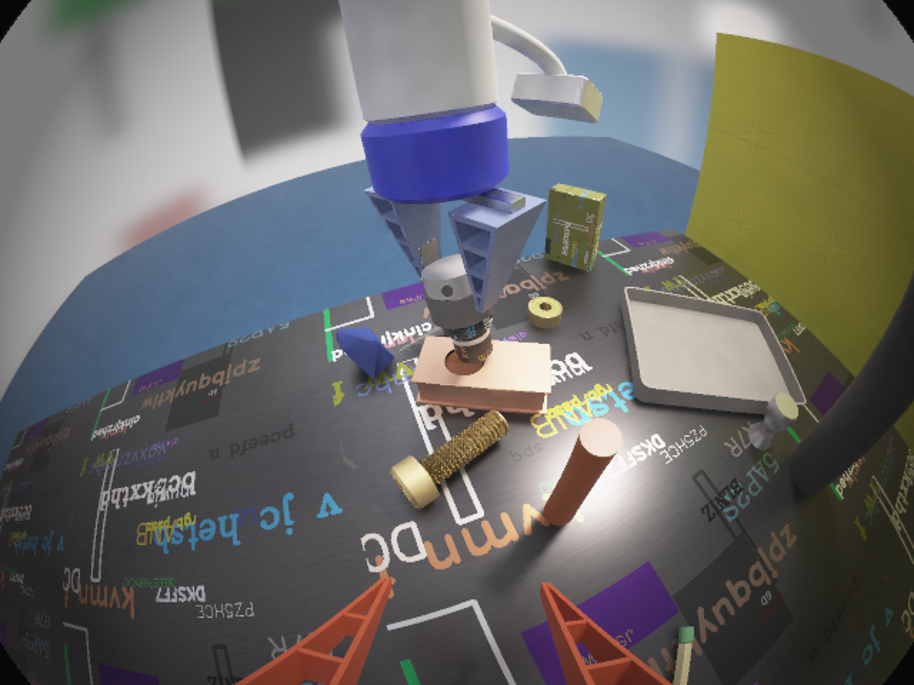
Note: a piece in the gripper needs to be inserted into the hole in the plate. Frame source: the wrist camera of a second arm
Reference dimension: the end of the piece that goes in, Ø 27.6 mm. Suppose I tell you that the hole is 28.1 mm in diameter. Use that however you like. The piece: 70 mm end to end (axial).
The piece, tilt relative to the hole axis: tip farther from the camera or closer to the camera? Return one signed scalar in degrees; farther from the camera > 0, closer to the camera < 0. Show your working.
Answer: If it were straight, the piece would be seen about 45° from end-on
It's seen about 54° from end-on
Its top leans 54 - 45 = 9° farther from the camera, so its tip points closer to the camera
=> -9
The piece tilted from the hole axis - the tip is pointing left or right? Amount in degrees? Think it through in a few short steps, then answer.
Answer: Tip at (475, 351)
50 mm back along its center line: (458, 292)
If it were straight, that would be at (472, 296)
The difference has a component of 13.6 px left
At about 1.53 px/mm, that's 13.6 / 1.53 = 8.9 mm
Its top leans asin(8.9 / 50) = 10° that way, so its tip points right
=> right, 10°
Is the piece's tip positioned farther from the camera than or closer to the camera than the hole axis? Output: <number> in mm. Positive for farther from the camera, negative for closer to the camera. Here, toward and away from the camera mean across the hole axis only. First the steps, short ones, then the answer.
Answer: Tip at (475, 351), hole at (464, 360)
Gap along the axis ≈ 4.3 mm
Pushed straight in, it lands at (475, 355)
Its miss has a component of 3.7 px farther from the camera
Scale that way ≈ 0.97 px/mm
Offset = 3.7 / 0.97 = 3.8 mm
=> 3.8
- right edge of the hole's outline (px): (483, 359)
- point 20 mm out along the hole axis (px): (463, 340)
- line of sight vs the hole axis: 44°
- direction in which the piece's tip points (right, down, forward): [0.24, 0.80, 0.55]
